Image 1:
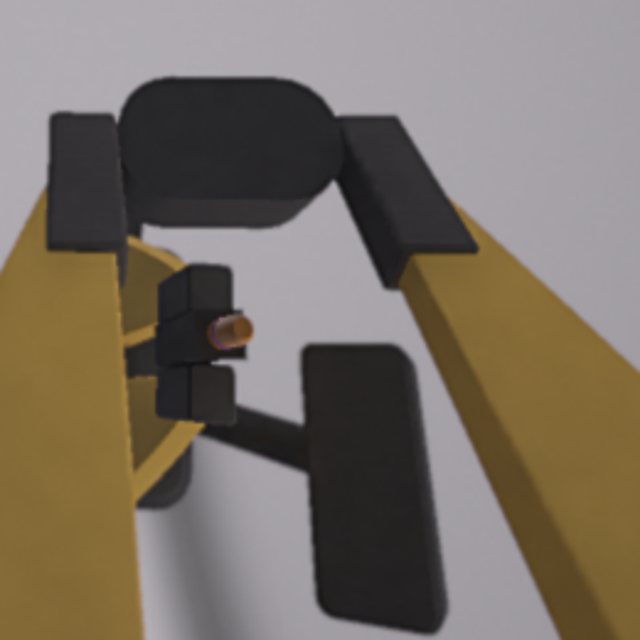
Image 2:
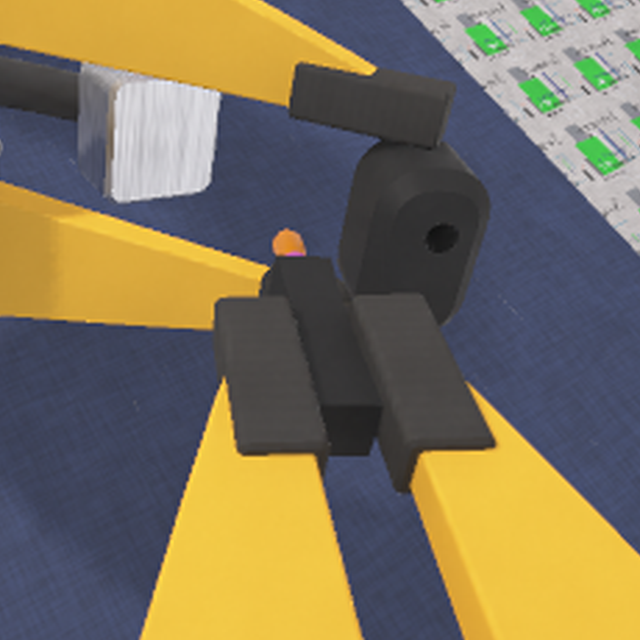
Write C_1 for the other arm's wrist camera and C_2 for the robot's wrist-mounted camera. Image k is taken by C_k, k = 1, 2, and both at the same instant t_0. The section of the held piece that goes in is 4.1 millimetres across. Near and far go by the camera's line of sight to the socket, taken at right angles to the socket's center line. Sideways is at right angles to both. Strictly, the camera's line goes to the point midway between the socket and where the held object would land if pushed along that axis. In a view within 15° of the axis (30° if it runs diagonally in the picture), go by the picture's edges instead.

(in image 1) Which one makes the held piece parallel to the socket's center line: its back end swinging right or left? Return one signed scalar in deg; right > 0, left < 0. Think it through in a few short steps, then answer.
Tip at (243, 328)
30 mm back along its center line: (184, 343)
If it were straight, that would be at (202, 352)
The difference has a component of 16.8 px left
At about 5.7 px/mm, that's 16.8 / 5.7 = 2.9 mm
Its back end leans asin(2.9 / 30) = 6° that way, so its tip points right
=> 6

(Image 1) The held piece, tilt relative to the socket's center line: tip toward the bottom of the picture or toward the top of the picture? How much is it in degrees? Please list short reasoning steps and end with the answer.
Tip at (243, 328)
30 mm back along its center line: (184, 343)
If it were straight, that would be at (202, 352)
The difference has a component of 8.8 px toward the top of the picture
At about 6.08 px/mm, that's 8.8 / 6.08 = 1.4 mm
Its back end leans asin(1.4 / 30) = 3° that way, so its tip points toward the bottom of the picture
=> 3 degrees down

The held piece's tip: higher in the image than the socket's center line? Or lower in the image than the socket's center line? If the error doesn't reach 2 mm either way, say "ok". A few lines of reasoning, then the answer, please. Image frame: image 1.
Tip at (243, 328), socket at (235, 168)
Gap along the axis ≈ 1.0 mm
Pushed straight in, it lands at (245, 327)
Its miss has a component of 159.1 px toward the bottom of the picture
Scale that way ≈ 7.03 px/mm
Offset = 159.1 / 7.03 = 22.6 mm
=> Lower

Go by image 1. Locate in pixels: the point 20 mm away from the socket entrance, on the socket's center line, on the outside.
(208, 207)

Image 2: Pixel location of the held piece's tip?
(285, 238)

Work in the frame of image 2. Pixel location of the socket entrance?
(441, 239)

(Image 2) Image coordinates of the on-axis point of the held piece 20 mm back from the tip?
(313, 329)

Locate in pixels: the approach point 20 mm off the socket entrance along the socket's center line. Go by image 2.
(491, 316)

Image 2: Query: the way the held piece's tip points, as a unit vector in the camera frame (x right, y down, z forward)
[-0.04, -0.58, 0.81]

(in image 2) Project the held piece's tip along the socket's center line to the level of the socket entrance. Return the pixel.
(284, 234)
